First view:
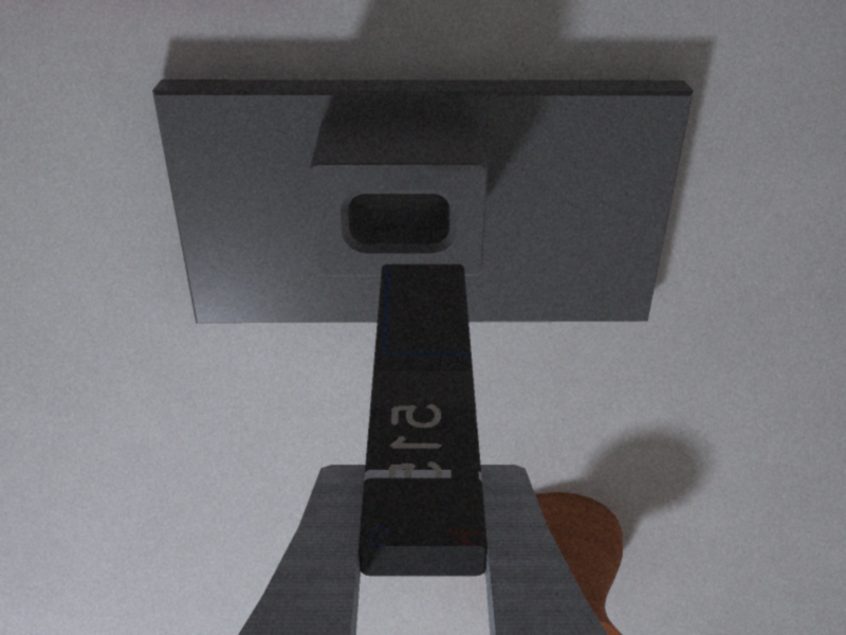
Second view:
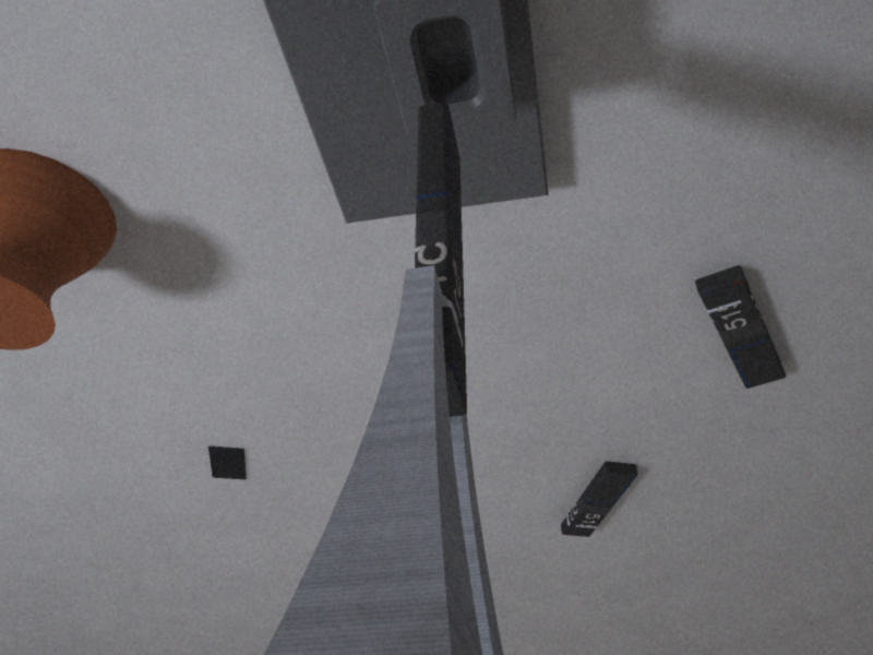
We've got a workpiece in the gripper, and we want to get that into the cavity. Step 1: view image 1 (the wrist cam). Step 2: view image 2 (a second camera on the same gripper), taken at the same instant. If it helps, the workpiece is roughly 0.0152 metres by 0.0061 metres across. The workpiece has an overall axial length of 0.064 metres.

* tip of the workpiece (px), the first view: (423, 277)
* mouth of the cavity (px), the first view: (399, 222)
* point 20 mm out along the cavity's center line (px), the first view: (398, 274)
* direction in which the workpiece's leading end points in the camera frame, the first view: [0.00, -0.56, 0.83]
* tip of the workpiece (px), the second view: (439, 133)
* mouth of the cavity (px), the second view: (449, 66)
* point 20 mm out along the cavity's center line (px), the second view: (450, 125)
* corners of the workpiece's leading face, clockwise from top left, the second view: (417, 105), (447, 100), (460, 160), (432, 165)
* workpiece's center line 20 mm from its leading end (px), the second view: (440, 199)
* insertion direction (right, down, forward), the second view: [0.00, -0.78, 0.63]
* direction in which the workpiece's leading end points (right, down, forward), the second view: [0.00, -0.77, 0.64]
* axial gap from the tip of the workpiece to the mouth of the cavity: 16.1 mm
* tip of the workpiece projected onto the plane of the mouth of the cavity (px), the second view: (439, 86)
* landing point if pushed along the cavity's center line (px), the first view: (421, 235)
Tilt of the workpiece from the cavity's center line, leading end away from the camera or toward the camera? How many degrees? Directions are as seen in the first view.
0.1° toward
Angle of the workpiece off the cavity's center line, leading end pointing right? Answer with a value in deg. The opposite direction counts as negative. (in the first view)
0.8
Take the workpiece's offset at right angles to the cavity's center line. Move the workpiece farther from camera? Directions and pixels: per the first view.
No
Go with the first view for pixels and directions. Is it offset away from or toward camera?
Away
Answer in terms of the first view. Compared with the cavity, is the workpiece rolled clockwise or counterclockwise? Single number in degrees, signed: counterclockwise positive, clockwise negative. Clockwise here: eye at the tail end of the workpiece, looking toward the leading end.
0.3
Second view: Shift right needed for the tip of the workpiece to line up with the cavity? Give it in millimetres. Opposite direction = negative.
2.2
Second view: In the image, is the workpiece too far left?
Yes
